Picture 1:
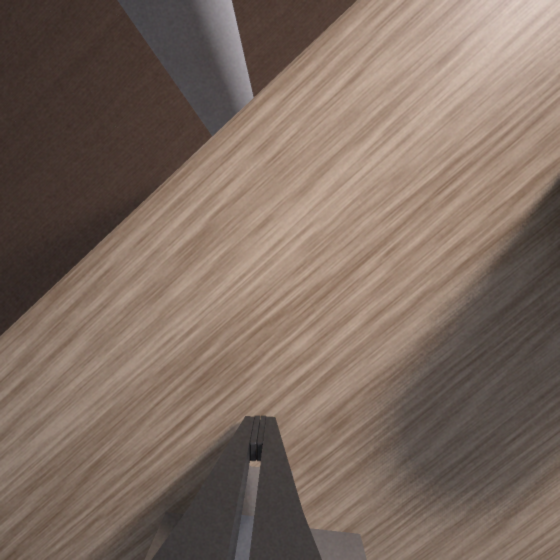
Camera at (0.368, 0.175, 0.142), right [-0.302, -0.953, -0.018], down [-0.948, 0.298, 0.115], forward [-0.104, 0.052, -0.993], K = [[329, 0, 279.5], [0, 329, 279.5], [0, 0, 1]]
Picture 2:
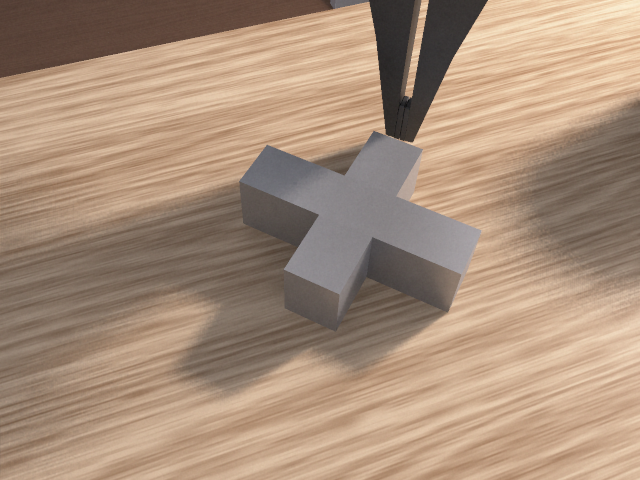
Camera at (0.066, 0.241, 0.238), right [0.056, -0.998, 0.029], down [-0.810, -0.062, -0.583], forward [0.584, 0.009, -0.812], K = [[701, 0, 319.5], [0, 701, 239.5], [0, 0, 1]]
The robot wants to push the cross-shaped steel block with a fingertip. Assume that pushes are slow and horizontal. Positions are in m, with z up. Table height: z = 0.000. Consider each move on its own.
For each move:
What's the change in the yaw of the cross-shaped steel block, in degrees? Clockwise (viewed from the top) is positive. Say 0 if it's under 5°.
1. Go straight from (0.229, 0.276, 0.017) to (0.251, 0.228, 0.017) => 32
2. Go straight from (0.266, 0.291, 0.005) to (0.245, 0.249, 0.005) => 0
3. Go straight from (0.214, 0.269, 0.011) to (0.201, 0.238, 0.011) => -28
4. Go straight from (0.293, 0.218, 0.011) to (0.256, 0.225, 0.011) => 0
